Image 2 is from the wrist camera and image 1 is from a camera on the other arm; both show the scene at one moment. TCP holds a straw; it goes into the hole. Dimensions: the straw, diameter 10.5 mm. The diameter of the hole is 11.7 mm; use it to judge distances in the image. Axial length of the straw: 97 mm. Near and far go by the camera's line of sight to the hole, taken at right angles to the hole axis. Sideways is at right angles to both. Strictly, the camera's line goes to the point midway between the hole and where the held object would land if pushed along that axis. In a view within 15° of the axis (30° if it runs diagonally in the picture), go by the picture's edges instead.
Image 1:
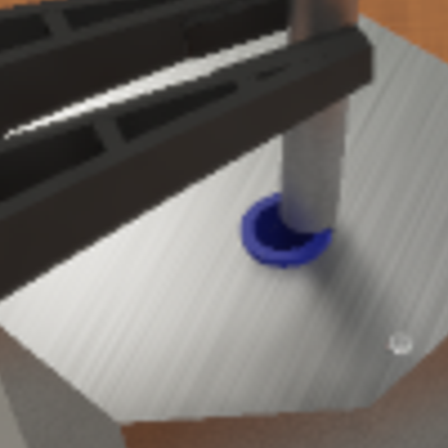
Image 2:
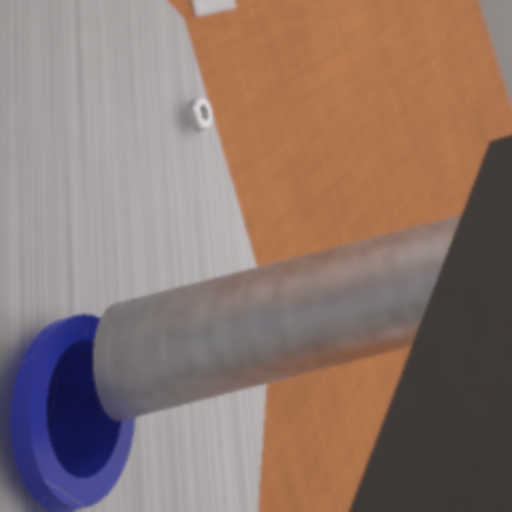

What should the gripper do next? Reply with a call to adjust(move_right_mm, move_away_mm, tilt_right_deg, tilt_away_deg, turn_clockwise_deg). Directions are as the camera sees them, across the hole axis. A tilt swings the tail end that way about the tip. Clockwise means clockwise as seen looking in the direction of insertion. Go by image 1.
adjust(-4.4, -1.5, -6, 4, 0)
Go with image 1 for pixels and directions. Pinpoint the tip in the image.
(308, 209)
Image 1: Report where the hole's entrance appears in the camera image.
(285, 225)
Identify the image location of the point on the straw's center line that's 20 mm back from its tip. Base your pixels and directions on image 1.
(314, 134)
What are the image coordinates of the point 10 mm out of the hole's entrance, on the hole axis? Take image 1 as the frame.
(280, 186)
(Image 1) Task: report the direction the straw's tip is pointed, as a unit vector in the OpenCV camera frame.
[-0.11, 0.50, 0.86]
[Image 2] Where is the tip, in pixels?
(119, 360)
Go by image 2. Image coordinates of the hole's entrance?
(86, 406)
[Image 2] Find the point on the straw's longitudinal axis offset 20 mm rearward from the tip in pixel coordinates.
(313, 310)
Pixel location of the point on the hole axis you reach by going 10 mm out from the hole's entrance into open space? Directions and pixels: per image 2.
(180, 379)
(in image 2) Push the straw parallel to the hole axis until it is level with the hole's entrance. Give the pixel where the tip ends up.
(104, 364)
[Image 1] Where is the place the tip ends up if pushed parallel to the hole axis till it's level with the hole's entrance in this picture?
(309, 216)
